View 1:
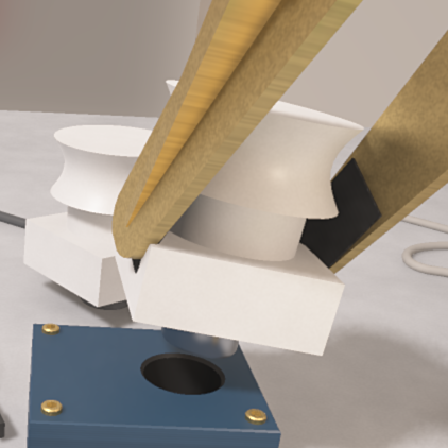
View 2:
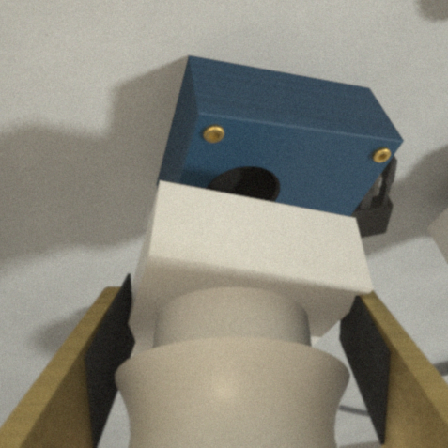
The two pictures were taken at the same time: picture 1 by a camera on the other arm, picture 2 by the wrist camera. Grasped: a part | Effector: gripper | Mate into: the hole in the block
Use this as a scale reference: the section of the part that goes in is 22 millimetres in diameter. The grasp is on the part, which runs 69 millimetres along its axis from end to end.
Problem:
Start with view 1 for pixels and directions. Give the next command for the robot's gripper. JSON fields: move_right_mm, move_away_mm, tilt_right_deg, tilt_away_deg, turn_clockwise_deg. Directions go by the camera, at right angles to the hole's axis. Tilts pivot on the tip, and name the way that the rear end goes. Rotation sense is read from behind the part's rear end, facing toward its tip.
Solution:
{"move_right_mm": -3.1, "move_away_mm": -4.2, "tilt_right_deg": -7, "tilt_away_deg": -5, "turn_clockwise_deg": 0}

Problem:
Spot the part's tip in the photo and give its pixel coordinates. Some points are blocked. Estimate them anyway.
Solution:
(197, 341)

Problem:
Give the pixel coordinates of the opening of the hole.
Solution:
(182, 372)

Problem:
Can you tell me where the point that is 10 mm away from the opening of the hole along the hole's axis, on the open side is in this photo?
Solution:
(186, 341)

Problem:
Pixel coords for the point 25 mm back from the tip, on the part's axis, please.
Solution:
(220, 260)

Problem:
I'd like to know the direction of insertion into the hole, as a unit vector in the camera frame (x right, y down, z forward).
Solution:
[-0.08, 0.94, 0.34]

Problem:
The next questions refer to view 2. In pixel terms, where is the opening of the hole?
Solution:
(242, 193)

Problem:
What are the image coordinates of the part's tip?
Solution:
(231, 221)

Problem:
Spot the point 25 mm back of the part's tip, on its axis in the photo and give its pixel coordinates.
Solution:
(232, 298)

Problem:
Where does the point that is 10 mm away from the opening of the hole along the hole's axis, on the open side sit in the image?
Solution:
(248, 218)

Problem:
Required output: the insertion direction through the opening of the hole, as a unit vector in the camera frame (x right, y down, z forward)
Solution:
[-0.16, -0.70, 0.70]

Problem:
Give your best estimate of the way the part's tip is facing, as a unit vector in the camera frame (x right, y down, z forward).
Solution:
[-0.01, -0.72, 0.70]

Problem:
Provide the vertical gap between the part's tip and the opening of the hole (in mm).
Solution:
8.4

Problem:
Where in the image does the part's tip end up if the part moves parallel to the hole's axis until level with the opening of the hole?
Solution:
(227, 200)

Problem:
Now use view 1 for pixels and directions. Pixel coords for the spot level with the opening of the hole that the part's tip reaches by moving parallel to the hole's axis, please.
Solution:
(194, 367)

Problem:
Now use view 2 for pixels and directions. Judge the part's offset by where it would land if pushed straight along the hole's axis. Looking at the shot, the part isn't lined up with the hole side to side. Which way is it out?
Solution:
Left

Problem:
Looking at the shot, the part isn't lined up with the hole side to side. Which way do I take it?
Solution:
Right
